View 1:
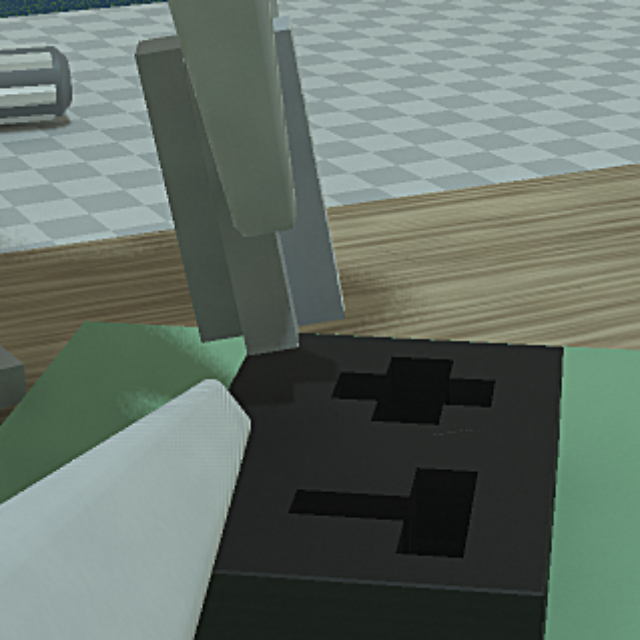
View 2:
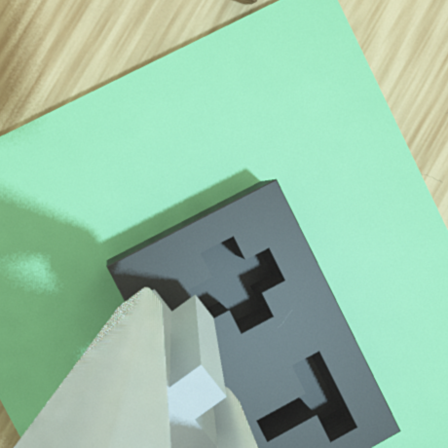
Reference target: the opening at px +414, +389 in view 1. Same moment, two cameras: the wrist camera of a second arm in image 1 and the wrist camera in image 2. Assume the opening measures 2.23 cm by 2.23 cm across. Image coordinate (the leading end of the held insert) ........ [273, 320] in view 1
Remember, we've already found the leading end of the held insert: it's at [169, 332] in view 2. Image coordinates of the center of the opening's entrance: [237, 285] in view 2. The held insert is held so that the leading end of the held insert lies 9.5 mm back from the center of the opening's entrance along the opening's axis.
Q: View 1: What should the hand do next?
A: Tilt the held insert's back end 9.3° to the right and 3.1° away from the viewer, pivoting on its leading end. Twist it 10.7° clockwise, as seen from its back end. Move the held insert 0.0197 m to the right and 0.0027 m toward the viewer. Then slide it straight in.
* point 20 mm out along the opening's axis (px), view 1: [415, 255]
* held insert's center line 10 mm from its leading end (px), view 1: [259, 255]
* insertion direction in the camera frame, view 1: [-0.01, 0.93, 0.38]
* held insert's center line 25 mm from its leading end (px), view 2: [167, 376]
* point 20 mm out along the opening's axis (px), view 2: [255, 296]
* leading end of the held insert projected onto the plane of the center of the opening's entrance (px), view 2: [165, 324]
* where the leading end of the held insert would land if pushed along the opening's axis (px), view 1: [274, 382]
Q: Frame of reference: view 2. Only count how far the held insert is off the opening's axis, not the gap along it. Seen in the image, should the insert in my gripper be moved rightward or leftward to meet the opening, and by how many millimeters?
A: Rightward, 17.5 mm
